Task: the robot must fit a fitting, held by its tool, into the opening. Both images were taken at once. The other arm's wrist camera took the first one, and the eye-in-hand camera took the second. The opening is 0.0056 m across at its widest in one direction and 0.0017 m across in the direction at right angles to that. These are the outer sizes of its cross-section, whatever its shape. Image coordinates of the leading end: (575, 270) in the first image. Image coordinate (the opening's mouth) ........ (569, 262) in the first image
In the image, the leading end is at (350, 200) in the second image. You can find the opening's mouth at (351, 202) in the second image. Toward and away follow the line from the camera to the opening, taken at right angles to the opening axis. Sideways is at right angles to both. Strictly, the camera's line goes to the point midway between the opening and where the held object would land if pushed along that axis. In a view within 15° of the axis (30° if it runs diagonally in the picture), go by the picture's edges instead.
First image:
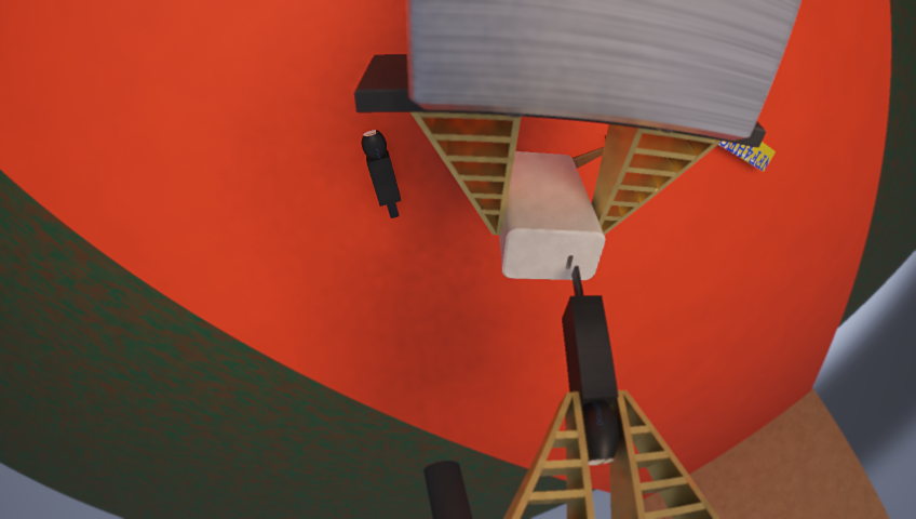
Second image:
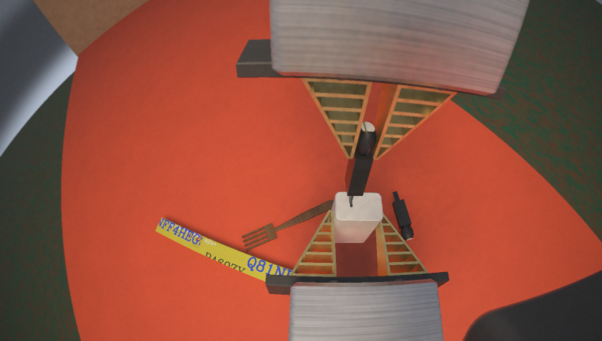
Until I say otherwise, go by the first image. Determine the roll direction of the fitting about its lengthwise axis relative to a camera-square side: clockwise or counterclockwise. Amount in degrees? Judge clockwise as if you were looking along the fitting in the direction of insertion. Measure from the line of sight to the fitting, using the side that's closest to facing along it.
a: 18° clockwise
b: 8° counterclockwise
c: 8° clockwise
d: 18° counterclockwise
a
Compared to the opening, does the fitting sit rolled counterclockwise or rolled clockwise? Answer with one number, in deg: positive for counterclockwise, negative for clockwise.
2
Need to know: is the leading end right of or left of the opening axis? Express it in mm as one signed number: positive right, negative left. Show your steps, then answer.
Leading end at (575, 270), opening at (569, 262)
Gap along the axis ≈ 3.5 mm
Pushed straight in, it lands at (572, 262)
Its miss has a component of 3.5 px right
Scale that way ≈ 3.38 px/mm
Offset = 3.5 / 3.38 = 1.0 mm
Answer: 1.0
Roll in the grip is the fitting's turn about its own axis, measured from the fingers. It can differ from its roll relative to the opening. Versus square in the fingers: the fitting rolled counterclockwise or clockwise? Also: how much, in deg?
Counterclockwise, 2°
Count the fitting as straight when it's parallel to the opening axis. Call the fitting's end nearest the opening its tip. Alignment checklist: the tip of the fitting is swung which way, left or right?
right
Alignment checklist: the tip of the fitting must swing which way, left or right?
left
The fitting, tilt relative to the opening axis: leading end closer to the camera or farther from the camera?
Closer
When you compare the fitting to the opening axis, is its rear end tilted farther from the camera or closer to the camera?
Farther
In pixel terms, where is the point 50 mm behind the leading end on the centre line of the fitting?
(598, 445)
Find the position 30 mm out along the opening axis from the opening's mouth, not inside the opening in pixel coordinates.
(589, 344)
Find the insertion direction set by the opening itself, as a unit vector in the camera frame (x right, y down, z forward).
[0.02, -0.66, 0.75]
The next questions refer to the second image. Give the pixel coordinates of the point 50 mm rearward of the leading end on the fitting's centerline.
(366, 134)
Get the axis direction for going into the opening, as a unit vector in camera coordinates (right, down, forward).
[-0.01, 0.51, 0.86]
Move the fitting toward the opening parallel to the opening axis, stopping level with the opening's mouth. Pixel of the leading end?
(349, 202)
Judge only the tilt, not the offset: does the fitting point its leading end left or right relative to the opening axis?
Right
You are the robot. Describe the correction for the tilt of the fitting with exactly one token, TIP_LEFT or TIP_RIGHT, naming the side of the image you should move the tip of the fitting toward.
TIP_LEFT
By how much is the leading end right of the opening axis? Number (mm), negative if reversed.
-1.1
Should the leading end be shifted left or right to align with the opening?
Right
